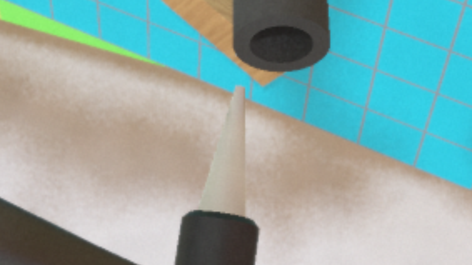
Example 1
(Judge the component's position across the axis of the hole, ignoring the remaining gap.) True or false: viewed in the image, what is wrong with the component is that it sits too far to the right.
False
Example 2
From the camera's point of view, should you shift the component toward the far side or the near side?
The near side
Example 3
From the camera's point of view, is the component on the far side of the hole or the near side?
The far side
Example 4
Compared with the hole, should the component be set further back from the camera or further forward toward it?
Further forward
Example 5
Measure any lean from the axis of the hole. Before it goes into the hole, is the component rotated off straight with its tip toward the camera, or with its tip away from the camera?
It's rotated with its tip toward the camera.
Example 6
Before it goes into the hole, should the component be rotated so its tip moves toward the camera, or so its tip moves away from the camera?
It should be rotated so its tip moves away from the camera.
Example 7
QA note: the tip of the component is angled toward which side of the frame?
Right
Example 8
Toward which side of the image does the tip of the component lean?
Right
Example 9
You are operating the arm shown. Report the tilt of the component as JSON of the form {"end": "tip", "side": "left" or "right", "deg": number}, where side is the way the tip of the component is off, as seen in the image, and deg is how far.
{"end": "tip", "side": "right", "deg": 8}
